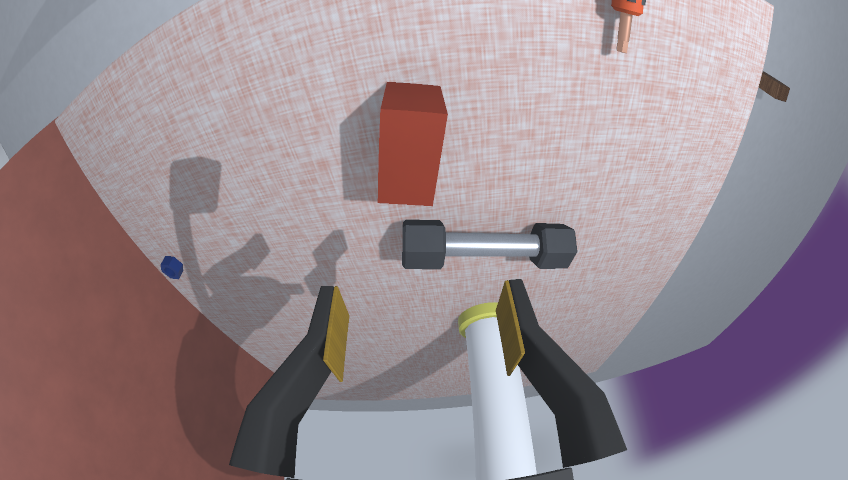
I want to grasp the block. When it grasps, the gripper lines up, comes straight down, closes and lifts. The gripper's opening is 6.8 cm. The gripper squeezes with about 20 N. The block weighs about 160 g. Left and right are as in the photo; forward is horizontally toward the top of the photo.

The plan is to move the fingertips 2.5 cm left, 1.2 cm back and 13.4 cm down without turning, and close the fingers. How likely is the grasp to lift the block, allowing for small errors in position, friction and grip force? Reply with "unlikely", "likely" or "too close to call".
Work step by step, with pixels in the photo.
Open fingertips: (341, 162) and (428, 158)
Their height above the table: 2.9 cm
Way in: a finger hits the block at (431, 165).
Answer: unlikely

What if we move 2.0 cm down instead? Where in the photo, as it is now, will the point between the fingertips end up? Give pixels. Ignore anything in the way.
(420, 264)

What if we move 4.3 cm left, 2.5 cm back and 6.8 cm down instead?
(351, 233)
